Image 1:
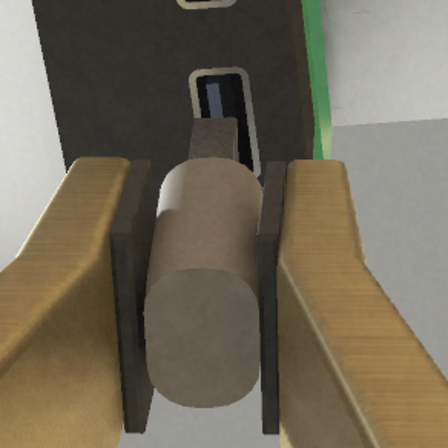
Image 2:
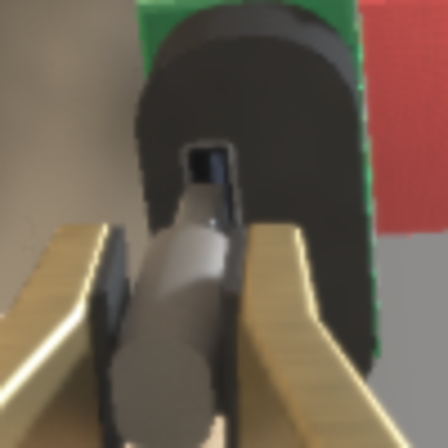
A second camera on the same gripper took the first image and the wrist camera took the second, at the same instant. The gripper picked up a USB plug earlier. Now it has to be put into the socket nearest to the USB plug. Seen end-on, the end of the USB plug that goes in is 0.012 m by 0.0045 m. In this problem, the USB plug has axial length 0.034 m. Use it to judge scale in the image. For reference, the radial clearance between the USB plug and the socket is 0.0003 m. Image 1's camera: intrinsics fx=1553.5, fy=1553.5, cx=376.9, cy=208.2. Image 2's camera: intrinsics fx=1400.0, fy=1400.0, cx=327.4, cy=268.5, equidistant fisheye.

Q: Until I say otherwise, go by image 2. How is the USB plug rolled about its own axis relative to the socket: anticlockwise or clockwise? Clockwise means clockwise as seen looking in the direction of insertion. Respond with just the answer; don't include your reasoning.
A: Clockwise

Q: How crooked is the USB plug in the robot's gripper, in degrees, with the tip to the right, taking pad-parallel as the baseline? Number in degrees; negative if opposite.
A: +3

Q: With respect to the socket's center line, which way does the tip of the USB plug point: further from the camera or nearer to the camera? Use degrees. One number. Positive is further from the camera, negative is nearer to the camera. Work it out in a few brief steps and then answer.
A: Tip at (206, 227)
30 mm back along its center line: (168, 374)
If it were straight, that would be at (183, 360)
The difference has a component of 17.0 px further from the camera
At about 8.67 px/mm, that's 17.0 / 8.67 = 2.0 mm
Its back end leans asin(2.0 / 30) = 4° that way, so its tip points nearer to the camera
Answer: -4
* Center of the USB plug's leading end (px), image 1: (217, 169)
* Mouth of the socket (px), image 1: (225, 125)
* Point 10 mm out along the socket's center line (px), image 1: (217, 168)
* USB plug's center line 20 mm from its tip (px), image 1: (209, 260)
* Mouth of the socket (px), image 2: (212, 194)
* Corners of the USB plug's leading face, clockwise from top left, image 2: (185, 181), (224, 182), (227, 273), (189, 271)
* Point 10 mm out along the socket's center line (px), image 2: (206, 229)
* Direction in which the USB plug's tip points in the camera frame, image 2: [0.05, -0.50, 0.86]
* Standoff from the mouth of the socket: 9.9 mm
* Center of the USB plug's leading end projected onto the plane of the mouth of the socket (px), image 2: (213, 193)
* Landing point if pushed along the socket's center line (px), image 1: (225, 126)

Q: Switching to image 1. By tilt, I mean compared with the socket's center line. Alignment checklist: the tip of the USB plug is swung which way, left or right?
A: left

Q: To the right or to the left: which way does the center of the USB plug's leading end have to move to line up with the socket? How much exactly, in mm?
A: 0.0 mm
